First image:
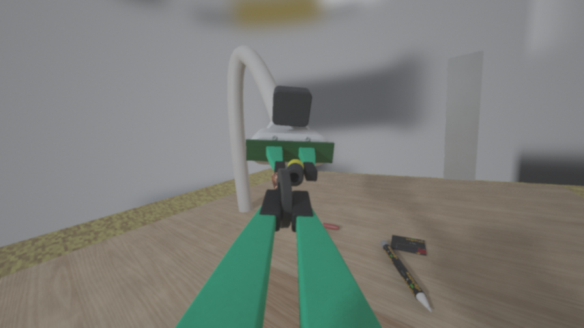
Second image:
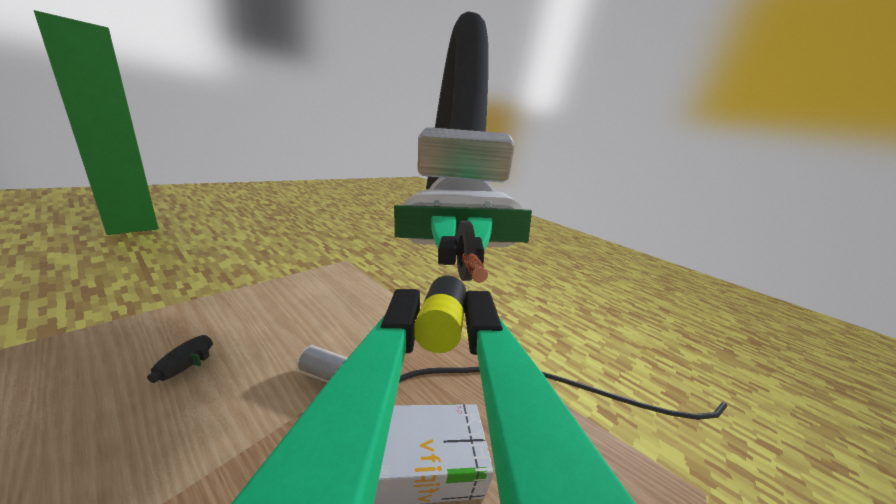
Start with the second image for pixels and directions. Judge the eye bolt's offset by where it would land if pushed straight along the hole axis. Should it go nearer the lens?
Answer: No
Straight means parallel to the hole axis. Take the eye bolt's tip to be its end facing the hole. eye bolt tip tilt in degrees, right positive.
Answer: 14.3
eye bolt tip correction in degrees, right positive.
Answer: -14.3
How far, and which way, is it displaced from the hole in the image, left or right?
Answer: 9.7 mm right
